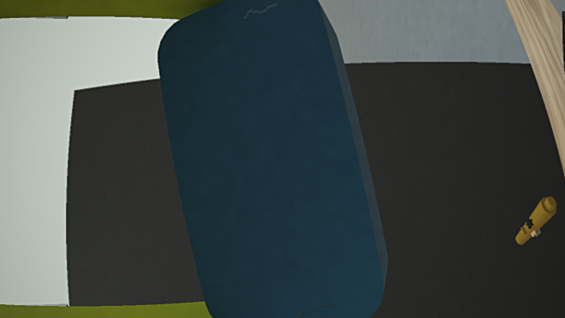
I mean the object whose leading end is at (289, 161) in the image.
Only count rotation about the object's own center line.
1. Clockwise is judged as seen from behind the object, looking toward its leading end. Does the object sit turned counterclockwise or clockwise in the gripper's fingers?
Counterclockwise
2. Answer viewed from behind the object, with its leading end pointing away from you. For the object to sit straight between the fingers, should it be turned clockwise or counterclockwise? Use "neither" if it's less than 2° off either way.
Clockwise
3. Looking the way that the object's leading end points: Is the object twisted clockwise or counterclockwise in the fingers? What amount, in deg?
13° counterclockwise
